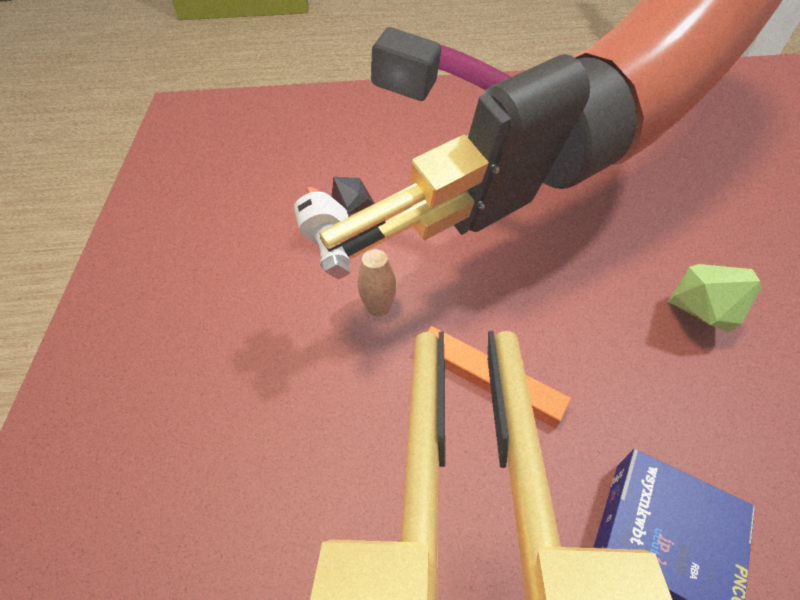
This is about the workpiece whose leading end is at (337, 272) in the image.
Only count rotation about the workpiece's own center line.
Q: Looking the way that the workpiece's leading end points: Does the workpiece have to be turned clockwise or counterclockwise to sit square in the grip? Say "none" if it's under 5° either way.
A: counterclockwise
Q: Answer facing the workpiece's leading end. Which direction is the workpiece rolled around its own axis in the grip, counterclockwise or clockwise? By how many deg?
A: counterclockwise, 29°
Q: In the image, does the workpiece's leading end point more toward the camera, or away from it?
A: toward
